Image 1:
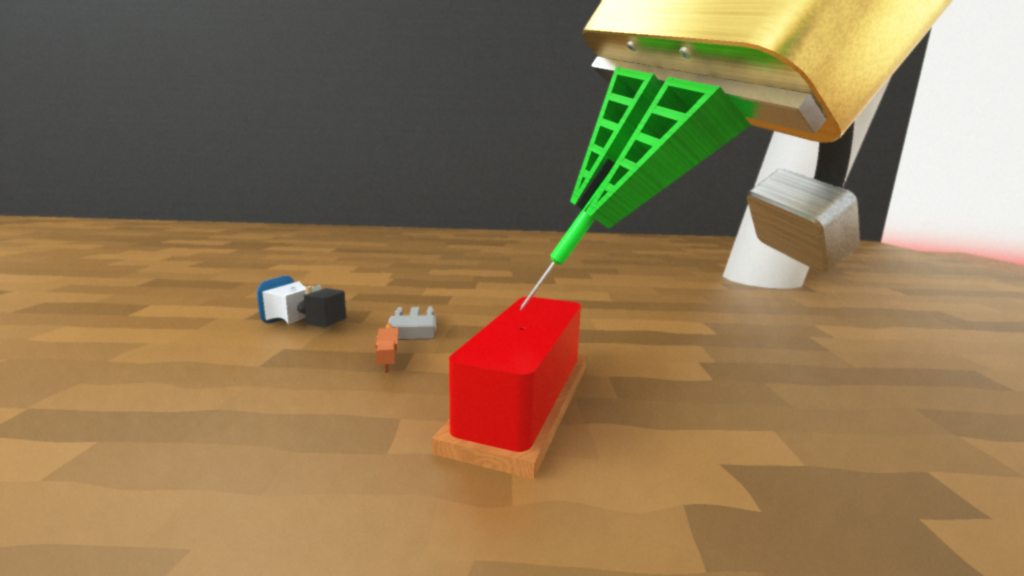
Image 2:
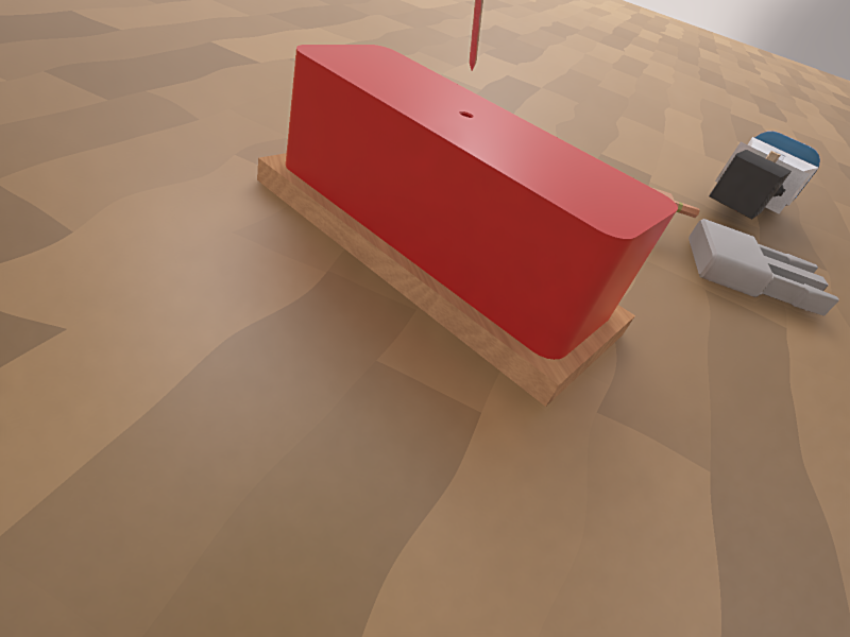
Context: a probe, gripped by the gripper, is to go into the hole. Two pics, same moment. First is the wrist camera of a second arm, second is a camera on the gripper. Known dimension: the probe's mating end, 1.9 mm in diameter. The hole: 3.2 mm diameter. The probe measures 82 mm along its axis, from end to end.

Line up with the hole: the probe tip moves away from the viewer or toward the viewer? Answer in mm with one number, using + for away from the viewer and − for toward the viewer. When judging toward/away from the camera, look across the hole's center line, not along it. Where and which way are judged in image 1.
2.3
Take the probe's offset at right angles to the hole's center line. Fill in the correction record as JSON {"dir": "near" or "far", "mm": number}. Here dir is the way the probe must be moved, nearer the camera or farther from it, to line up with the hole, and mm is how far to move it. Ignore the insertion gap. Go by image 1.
{"dir": "far", "mm": 2.3}
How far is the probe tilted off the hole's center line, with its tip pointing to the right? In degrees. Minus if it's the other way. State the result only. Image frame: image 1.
-32.5
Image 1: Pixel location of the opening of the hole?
(522, 328)
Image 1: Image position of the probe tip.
(520, 310)
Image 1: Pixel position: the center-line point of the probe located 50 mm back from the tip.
(582, 223)
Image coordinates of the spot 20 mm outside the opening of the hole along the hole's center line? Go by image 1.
(523, 288)
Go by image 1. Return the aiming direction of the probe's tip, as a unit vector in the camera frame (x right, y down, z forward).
[-0.56, 0.80, 0.23]
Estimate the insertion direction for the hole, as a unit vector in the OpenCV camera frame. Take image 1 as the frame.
[-0.03, 0.96, 0.26]
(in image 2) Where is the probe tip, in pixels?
(471, 70)
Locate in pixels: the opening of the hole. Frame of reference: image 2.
(466, 114)
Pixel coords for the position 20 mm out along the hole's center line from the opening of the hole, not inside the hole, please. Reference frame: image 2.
(491, 30)
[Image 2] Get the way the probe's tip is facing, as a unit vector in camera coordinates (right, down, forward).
[0.00, 0.35, 0.94]
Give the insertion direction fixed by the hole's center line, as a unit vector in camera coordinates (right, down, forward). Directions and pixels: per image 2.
[-0.25, 0.74, 0.62]
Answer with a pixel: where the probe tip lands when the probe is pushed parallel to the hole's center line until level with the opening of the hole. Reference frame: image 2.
(460, 110)
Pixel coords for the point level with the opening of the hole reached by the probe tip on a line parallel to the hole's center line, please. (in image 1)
(519, 330)
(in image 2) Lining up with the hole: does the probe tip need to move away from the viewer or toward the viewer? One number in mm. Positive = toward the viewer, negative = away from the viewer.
2.0
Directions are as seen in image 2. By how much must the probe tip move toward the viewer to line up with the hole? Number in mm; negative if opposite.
2.0
